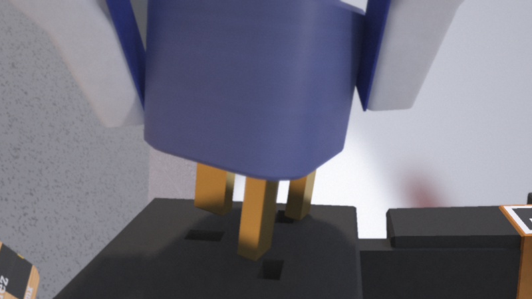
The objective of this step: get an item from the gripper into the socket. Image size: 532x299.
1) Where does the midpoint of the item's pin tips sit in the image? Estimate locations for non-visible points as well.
[240, 219]
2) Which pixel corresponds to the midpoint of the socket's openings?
[236, 237]
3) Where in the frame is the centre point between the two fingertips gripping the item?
[255, 101]
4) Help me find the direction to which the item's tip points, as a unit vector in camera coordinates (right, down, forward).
[-0.11, 0.94, 0.31]
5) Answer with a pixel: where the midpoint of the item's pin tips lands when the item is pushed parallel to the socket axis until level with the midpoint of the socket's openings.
[240, 230]
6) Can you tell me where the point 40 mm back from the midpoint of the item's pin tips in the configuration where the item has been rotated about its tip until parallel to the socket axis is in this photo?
[227, 35]
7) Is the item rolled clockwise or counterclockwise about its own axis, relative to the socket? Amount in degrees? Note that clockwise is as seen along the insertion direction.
Clockwise, 16.8°
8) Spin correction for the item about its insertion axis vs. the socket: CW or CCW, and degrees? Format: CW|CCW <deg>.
CCW 16.8
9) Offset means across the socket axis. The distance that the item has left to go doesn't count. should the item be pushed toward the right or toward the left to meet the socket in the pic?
toward the left
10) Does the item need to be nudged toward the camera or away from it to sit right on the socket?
Toward it
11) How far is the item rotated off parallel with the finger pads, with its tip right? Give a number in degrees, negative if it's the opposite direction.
-9.7
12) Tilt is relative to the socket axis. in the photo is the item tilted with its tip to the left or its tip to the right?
left
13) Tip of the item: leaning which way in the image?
Left
